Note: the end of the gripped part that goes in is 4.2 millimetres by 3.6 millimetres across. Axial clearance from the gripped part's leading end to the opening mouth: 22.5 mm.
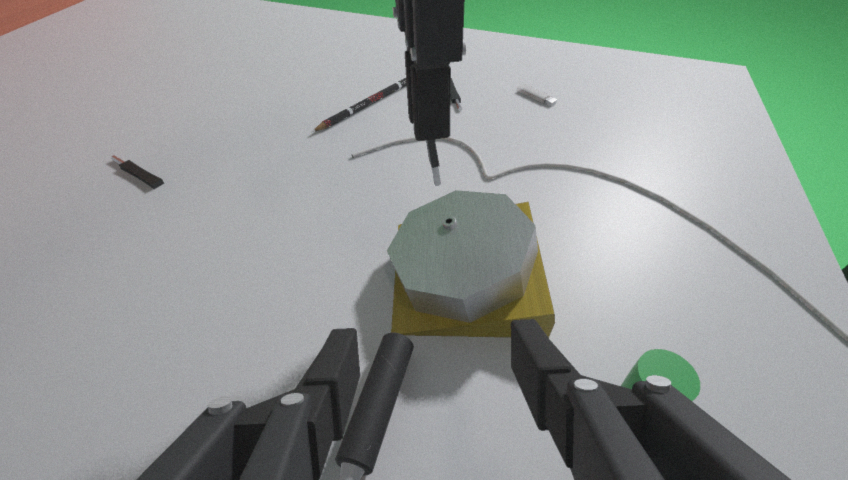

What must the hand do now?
Swing the gripped part's tail end 5.1° to the left and 3.4° away from the viewer, pivoting on its leading end. Twist it 11.1° clockwise, as seen from its tail end. Shift the gripped part 7.4 mm toward the viewer. Then guide it straight in.
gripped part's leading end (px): (437, 183)
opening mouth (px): (449, 221)
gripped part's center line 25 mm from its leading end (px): (431, 147)
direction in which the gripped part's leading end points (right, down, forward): [0.14, 0.64, 0.75]
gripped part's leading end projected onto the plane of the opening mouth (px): (446, 213)
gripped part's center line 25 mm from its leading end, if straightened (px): (426, 146)
